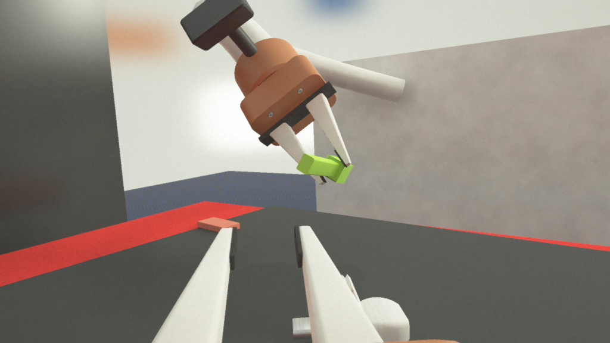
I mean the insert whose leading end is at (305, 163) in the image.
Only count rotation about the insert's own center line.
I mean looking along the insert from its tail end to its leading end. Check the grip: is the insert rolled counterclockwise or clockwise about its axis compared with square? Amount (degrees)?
Clockwise, 24°

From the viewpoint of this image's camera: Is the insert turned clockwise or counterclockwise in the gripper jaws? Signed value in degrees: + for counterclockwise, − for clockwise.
24

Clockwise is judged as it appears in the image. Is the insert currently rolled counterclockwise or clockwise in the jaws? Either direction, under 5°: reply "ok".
Counterclockwise

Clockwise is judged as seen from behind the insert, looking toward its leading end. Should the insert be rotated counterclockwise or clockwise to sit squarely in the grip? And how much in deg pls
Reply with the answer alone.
Counterclockwise, 24°
